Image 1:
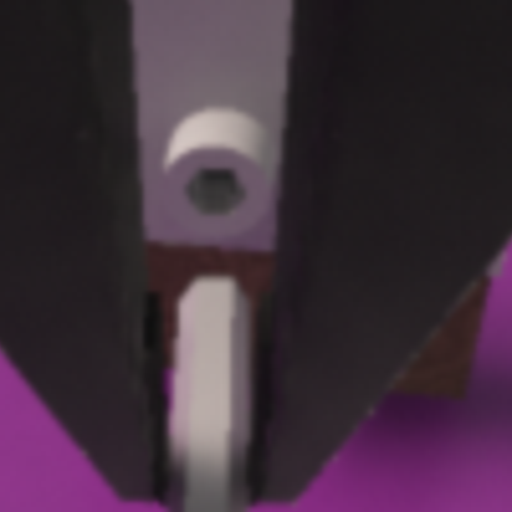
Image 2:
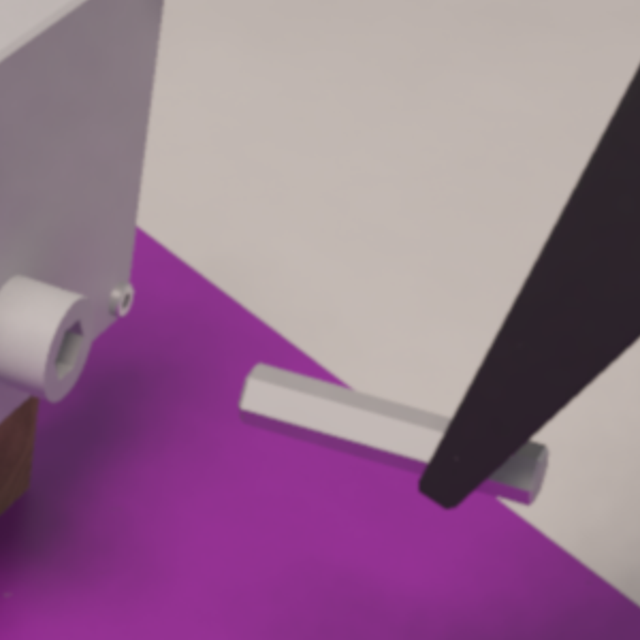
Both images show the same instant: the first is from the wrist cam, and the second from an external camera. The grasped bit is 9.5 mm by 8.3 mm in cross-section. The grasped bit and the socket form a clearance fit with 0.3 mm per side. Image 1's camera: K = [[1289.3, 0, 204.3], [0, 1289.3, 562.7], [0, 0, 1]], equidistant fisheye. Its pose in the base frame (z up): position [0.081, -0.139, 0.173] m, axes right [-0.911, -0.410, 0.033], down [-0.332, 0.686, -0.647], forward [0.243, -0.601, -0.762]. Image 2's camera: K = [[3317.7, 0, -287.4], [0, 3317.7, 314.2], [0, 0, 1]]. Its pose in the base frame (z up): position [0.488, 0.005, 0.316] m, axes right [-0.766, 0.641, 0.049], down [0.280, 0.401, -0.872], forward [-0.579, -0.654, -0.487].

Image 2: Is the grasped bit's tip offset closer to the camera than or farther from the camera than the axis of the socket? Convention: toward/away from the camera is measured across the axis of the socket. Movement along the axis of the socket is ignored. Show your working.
Image 2: tip at (247, 392), socket at (69, 349)
Image 1: tip at (214, 299), socket at (215, 192)
Let g be the gap along the axis, d the offset away from image 2's camera, and s the offset downward in image 2
s ≈ -2.5 mm
In image 2 it looks 27.8 mm out along the axis: 0.94 g + 0.35 d = 27.8
In image 1 it looks 2.7 mm across the axis (right is positive): 0.91 d - 0.41 s = 2.7
Solving: g = 28.9 mm, d = 1.8 mm
Final answer: Farther
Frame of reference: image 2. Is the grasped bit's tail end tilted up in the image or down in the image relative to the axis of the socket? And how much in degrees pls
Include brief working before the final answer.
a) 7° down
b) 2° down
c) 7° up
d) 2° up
Tip at (247, 392)
30 mm back along its center line: (437, 447)
If it were straight, that would be at (432, 454)
The difference has a component of 8.5 px up in the image
At about 6.7 px/mm, that's 8.5 / 6.7 = 1.3 mm
Its tail end leans asin(1.3 / 30) = 2° that way, so its tip points down in the image
Final answer: d
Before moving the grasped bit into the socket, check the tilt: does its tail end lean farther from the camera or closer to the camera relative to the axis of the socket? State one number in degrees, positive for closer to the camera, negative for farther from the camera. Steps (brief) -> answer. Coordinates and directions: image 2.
Tip at (247, 392)
30 mm back along its center line: (437, 447)
If it were straight, that would be at (432, 454)
The difference has a component of 3.4 px farther from the camera
At about 1.66 px/mm, that's 3.4 / 1.66 = 2.0 mm
Its tail end leans asin(2.0 / 30) = 4° that way, so its tip points closer to the camera
Final answer: -4
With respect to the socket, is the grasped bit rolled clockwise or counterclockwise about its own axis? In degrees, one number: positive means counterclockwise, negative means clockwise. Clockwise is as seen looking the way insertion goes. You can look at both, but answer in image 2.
2
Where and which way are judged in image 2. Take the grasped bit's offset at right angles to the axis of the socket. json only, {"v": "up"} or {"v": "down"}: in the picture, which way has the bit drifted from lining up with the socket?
{"v": "up"}
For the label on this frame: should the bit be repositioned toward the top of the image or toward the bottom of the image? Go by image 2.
Bottom
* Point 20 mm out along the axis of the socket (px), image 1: (201, 266)
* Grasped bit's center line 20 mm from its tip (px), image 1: (211, 395)
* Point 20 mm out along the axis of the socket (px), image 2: (185, 388)
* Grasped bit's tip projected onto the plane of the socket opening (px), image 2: (78, 336)
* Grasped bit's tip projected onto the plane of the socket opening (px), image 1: (234, 187)
